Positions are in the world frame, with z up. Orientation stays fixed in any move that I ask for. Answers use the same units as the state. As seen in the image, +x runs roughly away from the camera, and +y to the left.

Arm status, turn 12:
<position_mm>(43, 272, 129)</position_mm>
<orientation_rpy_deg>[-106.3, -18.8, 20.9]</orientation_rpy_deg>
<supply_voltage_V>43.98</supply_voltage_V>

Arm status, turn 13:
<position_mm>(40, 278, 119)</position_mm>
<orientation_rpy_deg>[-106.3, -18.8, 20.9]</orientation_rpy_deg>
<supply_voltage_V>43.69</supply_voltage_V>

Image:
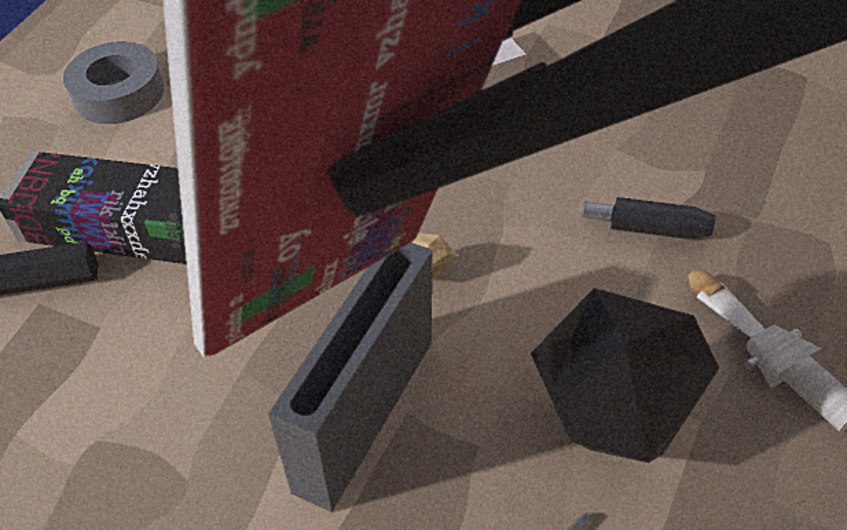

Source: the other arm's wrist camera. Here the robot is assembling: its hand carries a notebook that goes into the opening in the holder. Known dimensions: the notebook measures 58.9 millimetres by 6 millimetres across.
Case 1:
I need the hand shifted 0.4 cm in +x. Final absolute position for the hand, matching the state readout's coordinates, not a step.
(44, 278, 119)
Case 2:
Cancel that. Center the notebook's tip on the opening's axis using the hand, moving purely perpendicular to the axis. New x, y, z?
(50, 270, 119)
